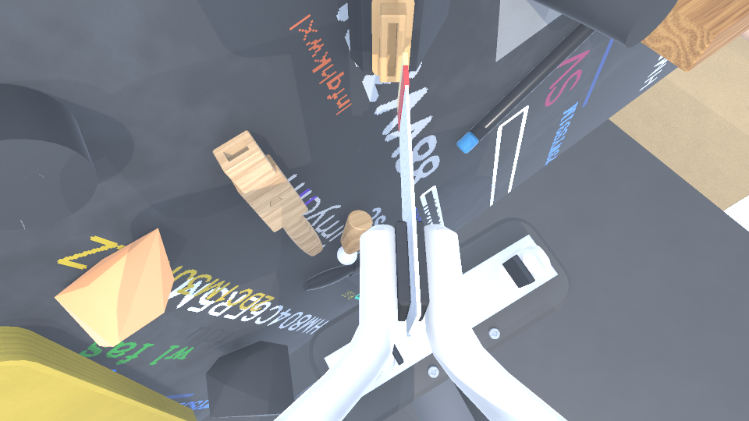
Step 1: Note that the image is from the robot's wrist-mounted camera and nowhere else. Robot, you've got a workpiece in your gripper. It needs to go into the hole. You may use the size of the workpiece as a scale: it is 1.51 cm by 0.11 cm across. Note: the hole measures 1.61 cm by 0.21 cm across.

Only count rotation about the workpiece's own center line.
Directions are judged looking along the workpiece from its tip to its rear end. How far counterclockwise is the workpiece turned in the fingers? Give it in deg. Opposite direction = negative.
+2
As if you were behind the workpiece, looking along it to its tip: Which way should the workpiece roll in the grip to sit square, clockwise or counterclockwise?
counterclockwise
